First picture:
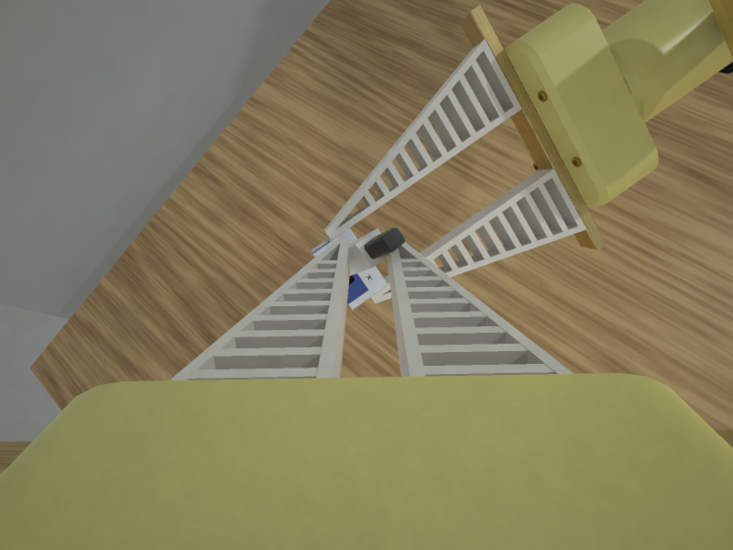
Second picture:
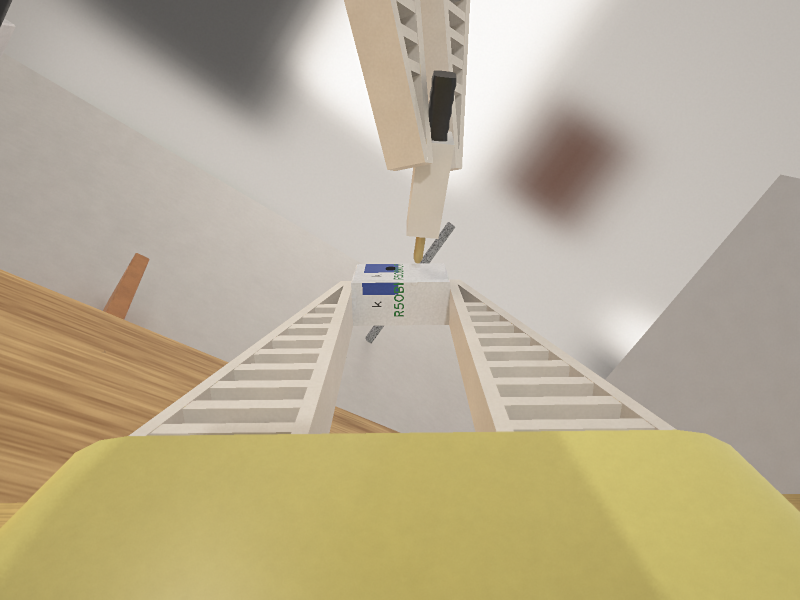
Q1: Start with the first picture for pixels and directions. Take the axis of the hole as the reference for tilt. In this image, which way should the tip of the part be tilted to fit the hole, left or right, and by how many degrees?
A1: Right, 11 degrees
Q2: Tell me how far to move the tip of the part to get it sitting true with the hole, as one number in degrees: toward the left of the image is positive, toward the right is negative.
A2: -11°
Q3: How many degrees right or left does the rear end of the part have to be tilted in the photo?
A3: 11° left.
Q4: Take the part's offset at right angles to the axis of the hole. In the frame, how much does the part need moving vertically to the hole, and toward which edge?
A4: 8.3 mm, toward the bottom edge
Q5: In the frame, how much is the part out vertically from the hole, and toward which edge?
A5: 8.3 mm, toward the top edge
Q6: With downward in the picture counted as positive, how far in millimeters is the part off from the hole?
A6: -8.3 mm
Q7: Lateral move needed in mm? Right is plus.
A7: 4.6 mm
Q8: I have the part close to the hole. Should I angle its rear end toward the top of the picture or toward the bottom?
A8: Bottom
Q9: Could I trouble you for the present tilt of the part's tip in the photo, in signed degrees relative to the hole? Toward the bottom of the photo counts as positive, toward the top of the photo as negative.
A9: +16°
